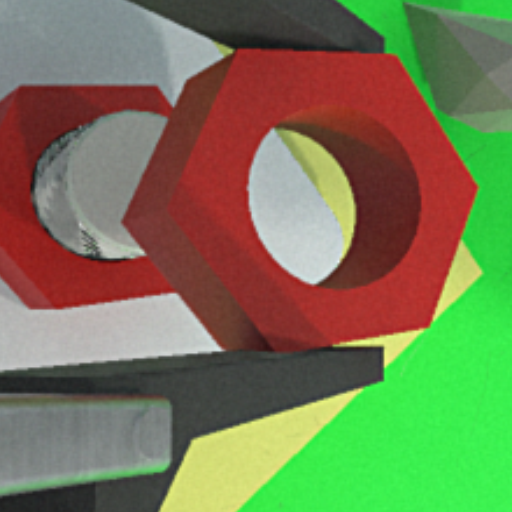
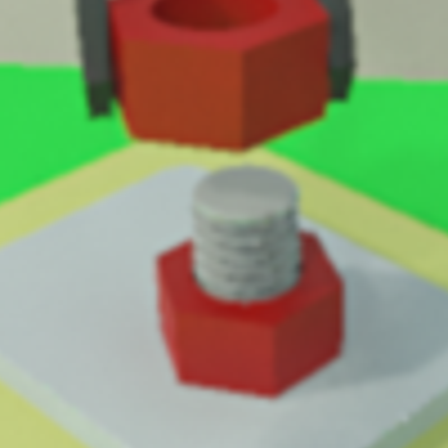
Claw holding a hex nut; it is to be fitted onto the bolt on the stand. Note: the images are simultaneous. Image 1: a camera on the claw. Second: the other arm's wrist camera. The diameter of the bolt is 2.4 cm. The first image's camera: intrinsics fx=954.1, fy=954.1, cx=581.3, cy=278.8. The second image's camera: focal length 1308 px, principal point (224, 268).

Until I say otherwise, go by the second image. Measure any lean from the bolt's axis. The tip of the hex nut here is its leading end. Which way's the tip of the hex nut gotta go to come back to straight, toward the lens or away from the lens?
Away
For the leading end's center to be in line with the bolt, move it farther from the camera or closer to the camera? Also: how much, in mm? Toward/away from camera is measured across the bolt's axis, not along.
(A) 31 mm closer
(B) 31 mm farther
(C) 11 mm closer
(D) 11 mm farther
D
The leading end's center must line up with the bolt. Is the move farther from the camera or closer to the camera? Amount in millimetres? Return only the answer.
11 mm farther
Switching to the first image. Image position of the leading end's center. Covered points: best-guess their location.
(279, 210)
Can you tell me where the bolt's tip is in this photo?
(146, 181)
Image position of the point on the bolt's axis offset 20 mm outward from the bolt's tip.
(190, 168)
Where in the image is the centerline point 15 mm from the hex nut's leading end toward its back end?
(322, 201)
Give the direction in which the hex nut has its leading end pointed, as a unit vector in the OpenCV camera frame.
[-0.64, 0.03, 0.77]
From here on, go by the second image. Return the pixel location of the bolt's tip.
(245, 189)
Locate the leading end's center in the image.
(217, 106)
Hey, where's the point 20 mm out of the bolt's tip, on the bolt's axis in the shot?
(243, 105)
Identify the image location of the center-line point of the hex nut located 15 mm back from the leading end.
(215, 33)
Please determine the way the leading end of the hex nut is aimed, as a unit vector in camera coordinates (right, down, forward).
[0.03, 0.85, 0.53]
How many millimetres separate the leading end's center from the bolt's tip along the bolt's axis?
26 mm
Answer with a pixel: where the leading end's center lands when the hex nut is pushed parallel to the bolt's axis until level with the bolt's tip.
(222, 218)
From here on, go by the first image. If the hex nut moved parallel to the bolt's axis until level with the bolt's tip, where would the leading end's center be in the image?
(213, 222)
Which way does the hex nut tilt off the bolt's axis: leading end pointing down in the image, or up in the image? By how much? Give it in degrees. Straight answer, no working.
1° down
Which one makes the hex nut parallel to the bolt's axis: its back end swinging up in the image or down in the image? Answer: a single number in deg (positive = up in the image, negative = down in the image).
-1
